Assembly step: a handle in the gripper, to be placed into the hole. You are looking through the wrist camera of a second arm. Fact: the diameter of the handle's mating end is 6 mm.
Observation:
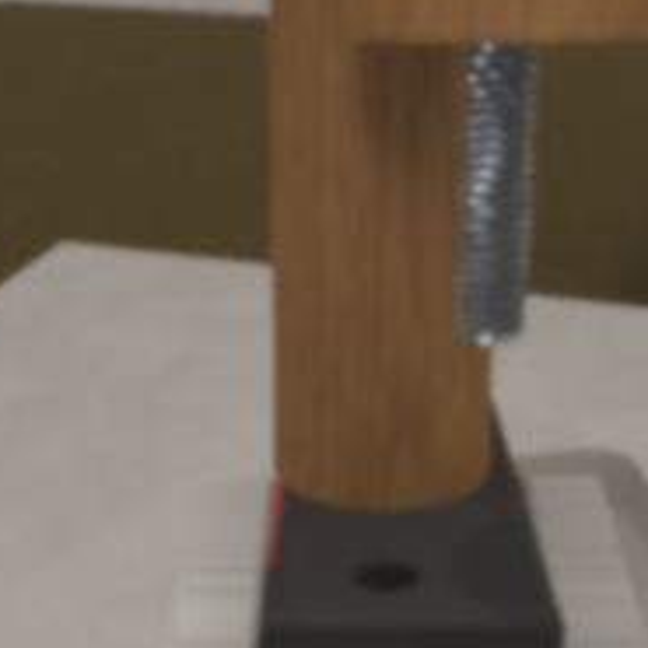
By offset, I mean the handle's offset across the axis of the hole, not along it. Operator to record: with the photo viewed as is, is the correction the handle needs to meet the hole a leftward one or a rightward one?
Leftward
